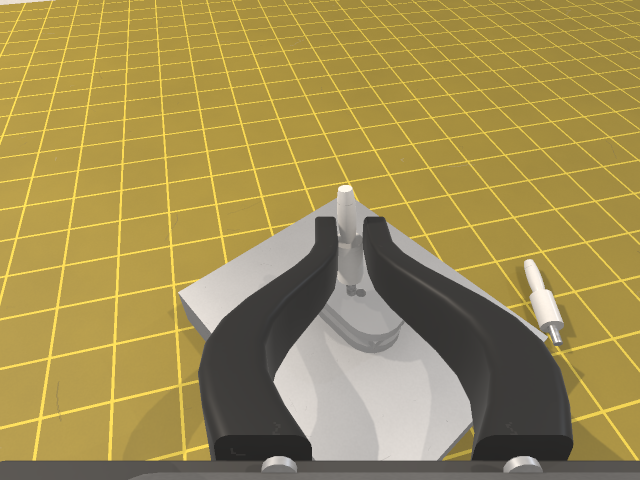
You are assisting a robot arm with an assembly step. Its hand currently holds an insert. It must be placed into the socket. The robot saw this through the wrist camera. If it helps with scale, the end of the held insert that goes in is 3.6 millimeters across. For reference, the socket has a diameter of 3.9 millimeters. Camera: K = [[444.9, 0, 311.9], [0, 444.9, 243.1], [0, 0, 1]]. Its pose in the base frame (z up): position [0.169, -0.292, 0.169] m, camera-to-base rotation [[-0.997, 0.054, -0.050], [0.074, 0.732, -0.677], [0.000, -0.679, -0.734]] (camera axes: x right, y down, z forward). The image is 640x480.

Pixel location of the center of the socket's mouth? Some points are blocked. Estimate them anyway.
[360, 292]
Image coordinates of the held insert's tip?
[351, 293]
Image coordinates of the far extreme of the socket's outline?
[361, 288]
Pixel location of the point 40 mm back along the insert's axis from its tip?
[346, 201]
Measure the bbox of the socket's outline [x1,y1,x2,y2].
[355, 288, 366, 297]
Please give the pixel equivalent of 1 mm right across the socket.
2.7
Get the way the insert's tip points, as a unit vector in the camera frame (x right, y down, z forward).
[0.10, 0.79, 0.61]
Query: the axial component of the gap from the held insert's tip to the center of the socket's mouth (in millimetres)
3 mm
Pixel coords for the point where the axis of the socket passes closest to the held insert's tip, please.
[361, 288]
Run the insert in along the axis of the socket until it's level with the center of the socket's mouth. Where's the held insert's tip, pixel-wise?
[351, 297]
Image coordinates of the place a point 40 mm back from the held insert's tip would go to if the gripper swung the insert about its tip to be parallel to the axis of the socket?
[360, 214]
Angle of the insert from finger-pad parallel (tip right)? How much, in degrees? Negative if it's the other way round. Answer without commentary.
5.6
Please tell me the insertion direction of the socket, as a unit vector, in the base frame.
[0.00, 0.00, -1.00]
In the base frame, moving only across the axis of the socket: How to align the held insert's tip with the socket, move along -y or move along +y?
-y
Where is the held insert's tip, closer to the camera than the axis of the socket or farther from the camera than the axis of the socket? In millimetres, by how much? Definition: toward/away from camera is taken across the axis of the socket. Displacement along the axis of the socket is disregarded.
closer, 3 mm
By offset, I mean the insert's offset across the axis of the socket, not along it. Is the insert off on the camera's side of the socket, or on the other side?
the camera's side
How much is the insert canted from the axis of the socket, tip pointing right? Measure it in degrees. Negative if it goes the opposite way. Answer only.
7.1
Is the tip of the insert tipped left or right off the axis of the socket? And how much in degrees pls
right, 7.1°
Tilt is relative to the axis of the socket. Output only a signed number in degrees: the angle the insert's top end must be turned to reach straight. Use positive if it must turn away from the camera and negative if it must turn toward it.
-8.4
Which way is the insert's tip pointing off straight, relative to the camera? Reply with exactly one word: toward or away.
toward
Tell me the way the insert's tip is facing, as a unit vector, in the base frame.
[-0.09, 0.17, -0.98]
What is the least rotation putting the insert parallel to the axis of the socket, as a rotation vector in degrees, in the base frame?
[-10, -5, 0]
